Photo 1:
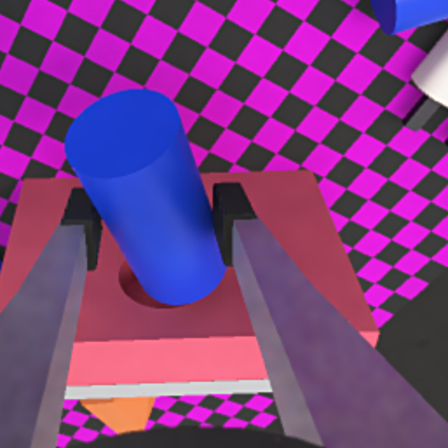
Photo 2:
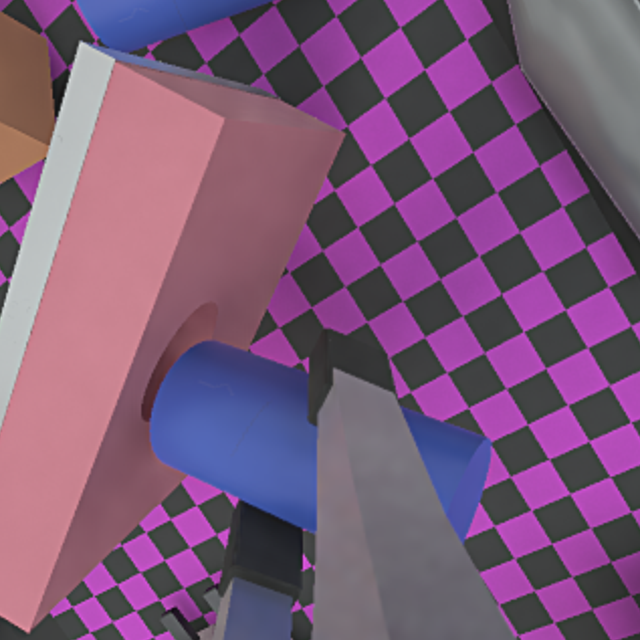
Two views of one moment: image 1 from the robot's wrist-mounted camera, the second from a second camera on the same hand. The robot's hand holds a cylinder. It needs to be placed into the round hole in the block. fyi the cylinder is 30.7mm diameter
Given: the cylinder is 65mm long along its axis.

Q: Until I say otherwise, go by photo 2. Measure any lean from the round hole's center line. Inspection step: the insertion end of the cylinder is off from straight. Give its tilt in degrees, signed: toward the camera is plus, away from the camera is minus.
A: -20°
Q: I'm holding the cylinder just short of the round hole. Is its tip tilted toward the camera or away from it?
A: Away from the camera.
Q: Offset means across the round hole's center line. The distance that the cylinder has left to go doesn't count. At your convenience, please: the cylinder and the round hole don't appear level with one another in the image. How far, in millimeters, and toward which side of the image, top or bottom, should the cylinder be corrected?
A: Toward the top, 6.7 mm
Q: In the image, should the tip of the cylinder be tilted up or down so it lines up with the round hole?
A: up
